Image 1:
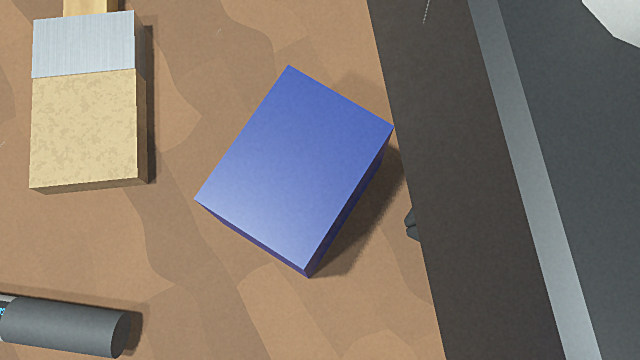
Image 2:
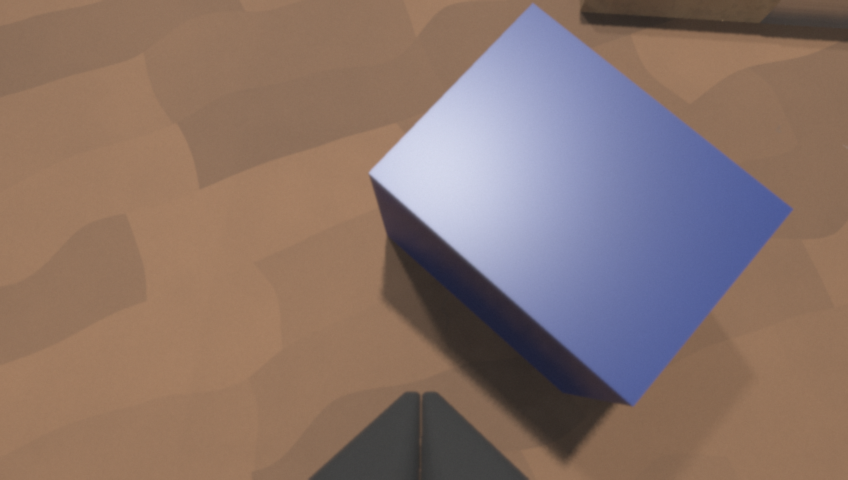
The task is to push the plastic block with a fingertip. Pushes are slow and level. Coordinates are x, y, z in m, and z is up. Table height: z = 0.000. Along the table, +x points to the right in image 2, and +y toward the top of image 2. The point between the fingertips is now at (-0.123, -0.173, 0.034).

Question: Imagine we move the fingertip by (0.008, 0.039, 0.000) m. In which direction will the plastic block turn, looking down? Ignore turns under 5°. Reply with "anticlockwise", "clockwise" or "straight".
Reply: clockwise

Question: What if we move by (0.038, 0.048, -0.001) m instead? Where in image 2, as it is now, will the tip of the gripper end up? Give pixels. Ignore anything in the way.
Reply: (626, 140)

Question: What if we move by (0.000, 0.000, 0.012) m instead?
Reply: (420, 415)

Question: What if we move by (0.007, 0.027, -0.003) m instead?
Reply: (461, 250)

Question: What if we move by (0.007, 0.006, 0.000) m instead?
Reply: (461, 372)

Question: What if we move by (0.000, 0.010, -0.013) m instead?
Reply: (421, 351)
